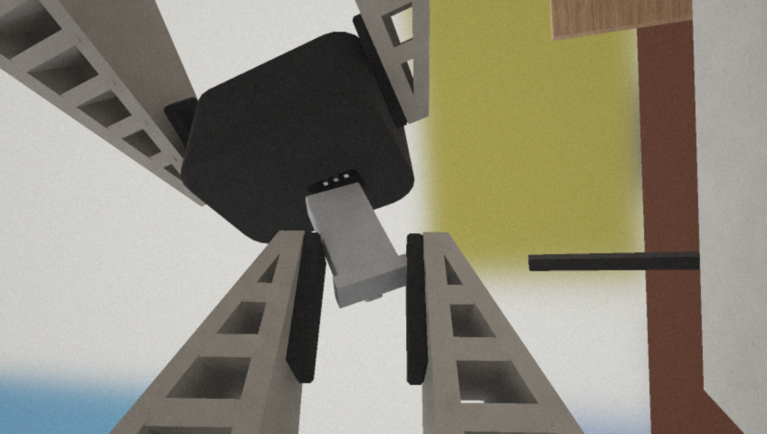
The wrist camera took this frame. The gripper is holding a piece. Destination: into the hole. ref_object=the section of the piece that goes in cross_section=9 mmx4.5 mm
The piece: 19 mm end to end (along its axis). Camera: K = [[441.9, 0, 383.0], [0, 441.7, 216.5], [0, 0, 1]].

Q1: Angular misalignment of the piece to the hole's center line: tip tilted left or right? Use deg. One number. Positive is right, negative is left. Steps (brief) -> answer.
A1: Tip at [333, 197]
10 mm back along its center line: [353, 242]
If it were straight, that would be at [335, 248]
The difference has a component of 18.7 px right
At about 6.73 px/mm, that's 18.7 / 6.73 = 2.8 mm
Its rear end leans asin(2.8 / 10) = 16° that way, so its tip points left
Answer: -16
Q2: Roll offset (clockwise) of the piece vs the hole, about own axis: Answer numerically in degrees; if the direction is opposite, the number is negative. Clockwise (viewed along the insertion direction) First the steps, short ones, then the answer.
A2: Across its tip, its midline runs from [306, 205] to [358, 190]
Matched to the hole, that would run from [310, 212] to [356, 183]
So it's rolled about 25° clockwise
Answer: 25
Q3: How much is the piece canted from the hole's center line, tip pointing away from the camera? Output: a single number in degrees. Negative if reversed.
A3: 5
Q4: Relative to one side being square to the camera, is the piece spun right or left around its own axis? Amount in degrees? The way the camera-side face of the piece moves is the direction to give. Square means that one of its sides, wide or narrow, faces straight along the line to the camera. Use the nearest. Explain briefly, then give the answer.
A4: Across its tip, its midline runs from [306, 205] to [358, 190]
Square to the camera, that would run from [307, 209] to [358, 186]
So it's rolled about 13° right
Answer: Right, 13°
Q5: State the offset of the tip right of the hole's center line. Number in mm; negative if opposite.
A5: -0.6
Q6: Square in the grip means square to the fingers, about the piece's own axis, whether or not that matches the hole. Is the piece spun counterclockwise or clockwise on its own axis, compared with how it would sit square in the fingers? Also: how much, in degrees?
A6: Clockwise, 1°
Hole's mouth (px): [336, 186]
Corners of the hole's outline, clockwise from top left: [304, 187], [354, 167], [367, 185], [319, 203]
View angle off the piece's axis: 46°
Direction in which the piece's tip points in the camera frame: [-0.38, -0.68, 0.62]
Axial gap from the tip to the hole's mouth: 3.6 mm
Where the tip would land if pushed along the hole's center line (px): [332, 181]
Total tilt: 17°
